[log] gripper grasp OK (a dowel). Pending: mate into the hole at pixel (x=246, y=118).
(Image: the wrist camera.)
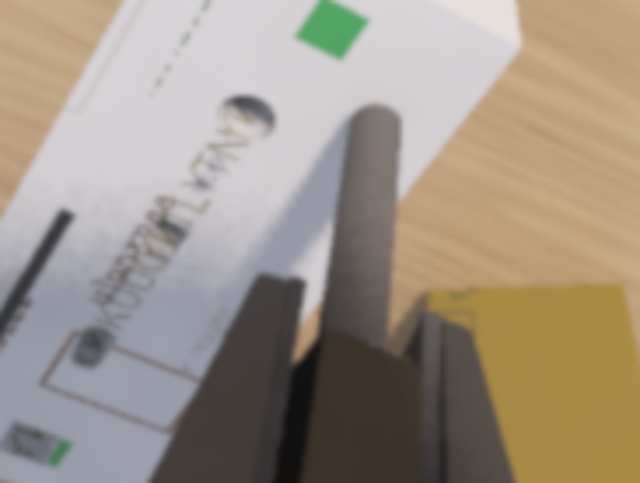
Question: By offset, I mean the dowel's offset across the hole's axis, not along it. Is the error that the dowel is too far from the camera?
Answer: No
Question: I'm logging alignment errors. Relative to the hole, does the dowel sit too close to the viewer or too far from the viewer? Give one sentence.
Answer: It sits too close to the viewer.
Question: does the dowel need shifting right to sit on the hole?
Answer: no
